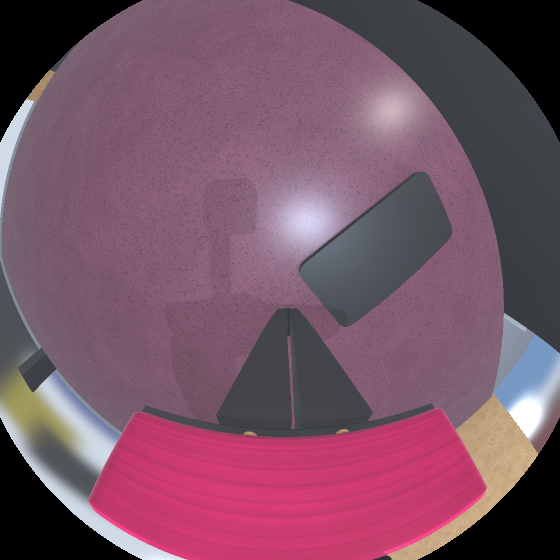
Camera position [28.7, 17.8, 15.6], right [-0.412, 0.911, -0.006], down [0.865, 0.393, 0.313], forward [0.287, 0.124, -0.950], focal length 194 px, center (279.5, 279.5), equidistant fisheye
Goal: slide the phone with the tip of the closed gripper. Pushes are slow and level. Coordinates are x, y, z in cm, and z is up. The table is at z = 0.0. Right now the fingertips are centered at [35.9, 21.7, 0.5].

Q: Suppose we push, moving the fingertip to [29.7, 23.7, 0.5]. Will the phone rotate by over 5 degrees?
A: Yes

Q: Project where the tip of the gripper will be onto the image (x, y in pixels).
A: [341, 261]

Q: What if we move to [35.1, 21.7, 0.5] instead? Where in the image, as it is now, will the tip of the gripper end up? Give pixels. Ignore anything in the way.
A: [291, 307]
